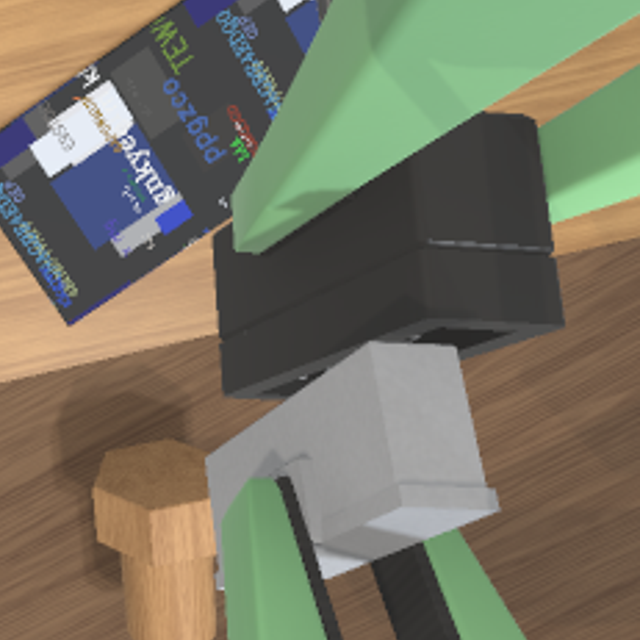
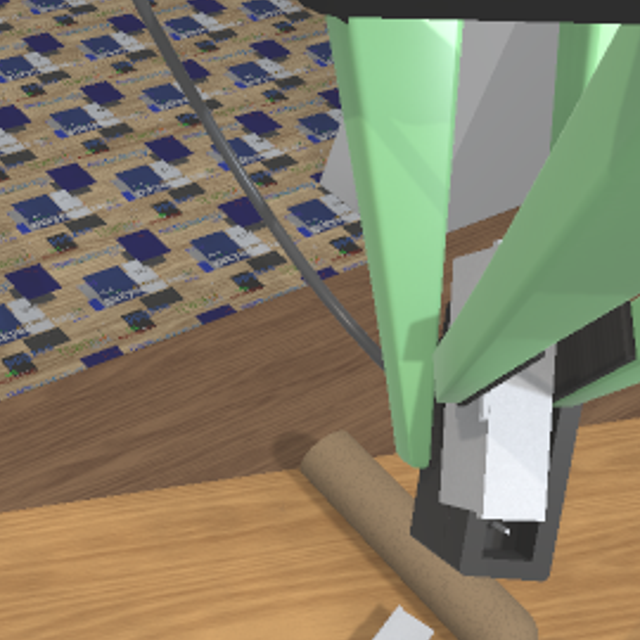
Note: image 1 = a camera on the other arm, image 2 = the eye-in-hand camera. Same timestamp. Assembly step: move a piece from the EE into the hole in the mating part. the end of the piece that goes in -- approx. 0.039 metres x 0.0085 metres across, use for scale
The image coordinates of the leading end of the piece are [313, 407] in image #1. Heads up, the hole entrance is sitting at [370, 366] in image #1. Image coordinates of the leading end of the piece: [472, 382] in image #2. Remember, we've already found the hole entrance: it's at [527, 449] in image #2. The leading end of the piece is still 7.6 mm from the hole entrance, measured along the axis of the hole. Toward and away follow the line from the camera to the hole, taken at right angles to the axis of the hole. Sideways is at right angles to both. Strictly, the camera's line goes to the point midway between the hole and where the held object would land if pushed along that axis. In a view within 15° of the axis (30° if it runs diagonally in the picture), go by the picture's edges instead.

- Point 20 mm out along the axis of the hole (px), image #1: [387, 534]
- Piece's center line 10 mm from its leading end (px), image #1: [328, 496]
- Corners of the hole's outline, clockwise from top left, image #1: [255, 394], [439, 327], [517, 331], [316, 397]
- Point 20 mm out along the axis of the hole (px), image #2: [590, 476]
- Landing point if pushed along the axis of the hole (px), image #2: [452, 375]
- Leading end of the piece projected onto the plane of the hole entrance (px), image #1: [307, 339]
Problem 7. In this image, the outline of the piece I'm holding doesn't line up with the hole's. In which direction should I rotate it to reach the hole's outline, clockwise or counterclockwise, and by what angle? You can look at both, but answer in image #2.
Clockwise, 2°.
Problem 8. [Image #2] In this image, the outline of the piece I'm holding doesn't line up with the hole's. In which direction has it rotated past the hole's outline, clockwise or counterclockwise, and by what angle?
Counterclockwise, 2°.
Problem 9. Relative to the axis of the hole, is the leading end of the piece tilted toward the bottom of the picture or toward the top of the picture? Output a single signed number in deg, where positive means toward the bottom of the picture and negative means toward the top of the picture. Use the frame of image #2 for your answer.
8
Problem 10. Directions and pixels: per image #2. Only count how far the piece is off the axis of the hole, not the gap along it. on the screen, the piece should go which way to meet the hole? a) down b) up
a
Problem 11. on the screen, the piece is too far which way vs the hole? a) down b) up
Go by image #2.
b
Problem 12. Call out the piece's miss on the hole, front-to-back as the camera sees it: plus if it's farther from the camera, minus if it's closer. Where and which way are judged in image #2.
-17.1 mm
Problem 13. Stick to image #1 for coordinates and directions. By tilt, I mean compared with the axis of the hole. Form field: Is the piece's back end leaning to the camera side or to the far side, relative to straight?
The back end leans 8° to the camera side.
